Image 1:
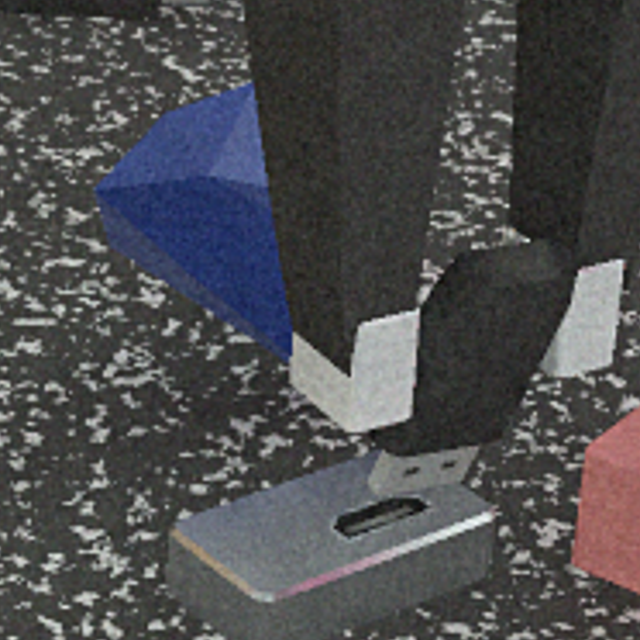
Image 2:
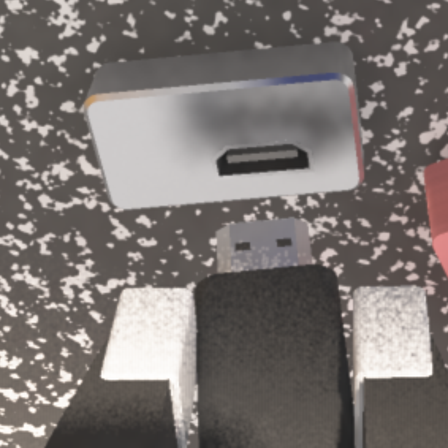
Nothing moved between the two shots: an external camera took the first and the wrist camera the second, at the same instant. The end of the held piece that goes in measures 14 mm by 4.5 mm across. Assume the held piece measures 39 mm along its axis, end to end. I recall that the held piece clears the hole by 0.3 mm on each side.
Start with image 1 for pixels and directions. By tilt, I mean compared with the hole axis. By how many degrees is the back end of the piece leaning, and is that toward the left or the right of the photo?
16°, toward the right.

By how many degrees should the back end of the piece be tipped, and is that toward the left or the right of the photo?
16°, toward the left.

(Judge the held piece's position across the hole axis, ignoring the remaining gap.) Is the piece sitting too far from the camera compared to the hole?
No

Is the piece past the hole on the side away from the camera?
No

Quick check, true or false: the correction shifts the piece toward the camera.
False

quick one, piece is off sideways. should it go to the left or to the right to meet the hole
to the left

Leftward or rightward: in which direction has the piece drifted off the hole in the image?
Rightward

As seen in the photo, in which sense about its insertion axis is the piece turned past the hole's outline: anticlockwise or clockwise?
clockwise

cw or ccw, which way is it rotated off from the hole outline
cw

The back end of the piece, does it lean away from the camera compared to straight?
No

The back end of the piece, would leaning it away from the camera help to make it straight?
Yes
